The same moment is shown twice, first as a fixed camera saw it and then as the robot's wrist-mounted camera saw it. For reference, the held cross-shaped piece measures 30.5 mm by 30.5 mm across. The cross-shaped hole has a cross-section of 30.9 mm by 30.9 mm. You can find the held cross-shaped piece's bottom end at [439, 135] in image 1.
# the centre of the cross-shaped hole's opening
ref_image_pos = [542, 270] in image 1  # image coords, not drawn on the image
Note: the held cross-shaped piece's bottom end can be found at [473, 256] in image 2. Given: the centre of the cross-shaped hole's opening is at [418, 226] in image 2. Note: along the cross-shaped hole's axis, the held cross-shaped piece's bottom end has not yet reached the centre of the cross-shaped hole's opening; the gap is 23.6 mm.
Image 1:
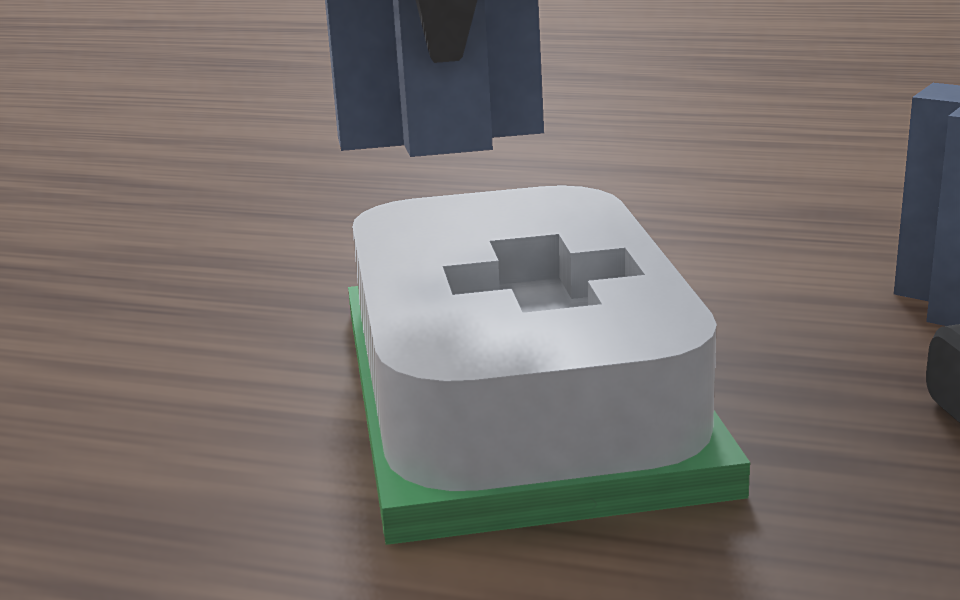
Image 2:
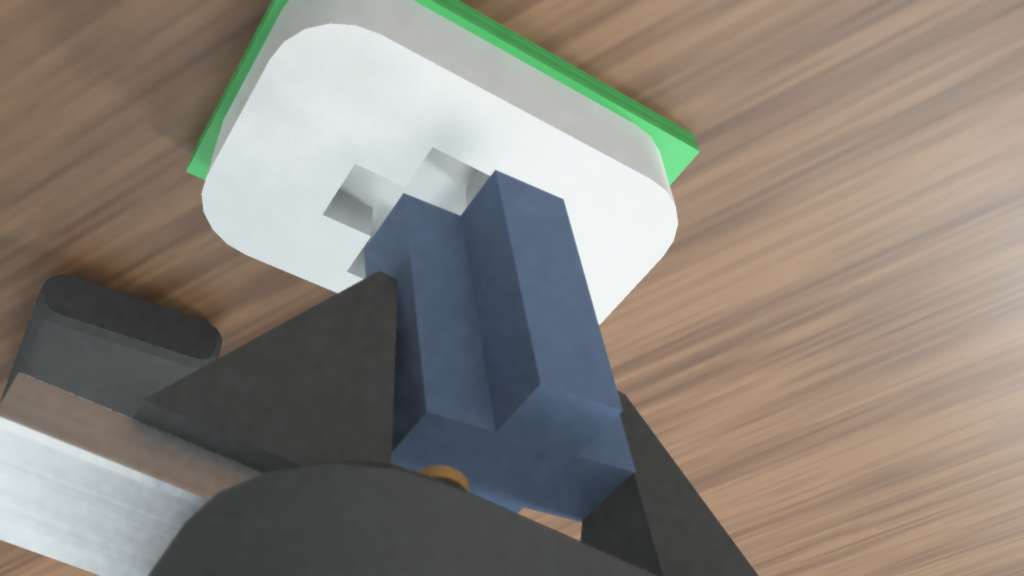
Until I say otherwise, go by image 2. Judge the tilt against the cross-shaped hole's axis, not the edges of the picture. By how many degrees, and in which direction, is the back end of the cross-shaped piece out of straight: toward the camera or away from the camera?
3°, away from the camera
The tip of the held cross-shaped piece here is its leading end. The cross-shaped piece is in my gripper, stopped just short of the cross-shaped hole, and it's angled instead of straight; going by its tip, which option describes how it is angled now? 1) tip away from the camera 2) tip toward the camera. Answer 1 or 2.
2
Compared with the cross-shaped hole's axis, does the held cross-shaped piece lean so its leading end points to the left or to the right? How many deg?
Left, 5°
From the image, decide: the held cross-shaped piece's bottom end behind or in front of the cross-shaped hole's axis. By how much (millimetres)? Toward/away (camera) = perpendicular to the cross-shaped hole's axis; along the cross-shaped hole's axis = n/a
In front, 12 mm
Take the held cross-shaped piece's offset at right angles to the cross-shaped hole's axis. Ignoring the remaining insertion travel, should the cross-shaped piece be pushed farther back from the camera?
Yes.
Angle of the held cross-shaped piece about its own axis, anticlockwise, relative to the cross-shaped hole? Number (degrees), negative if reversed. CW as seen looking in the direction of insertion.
0
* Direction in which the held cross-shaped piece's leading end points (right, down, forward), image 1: [0.06, 0.95, 0.30]
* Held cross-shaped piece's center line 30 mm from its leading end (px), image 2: [500, 412]
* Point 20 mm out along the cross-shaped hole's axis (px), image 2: [416, 303]
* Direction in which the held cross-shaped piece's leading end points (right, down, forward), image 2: [-0.14, -0.69, 0.71]
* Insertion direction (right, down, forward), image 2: [-0.05, -0.66, 0.75]
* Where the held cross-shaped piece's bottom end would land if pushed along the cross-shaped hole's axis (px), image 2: [470, 167]
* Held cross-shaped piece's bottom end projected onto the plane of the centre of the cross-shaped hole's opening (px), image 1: [447, 277]
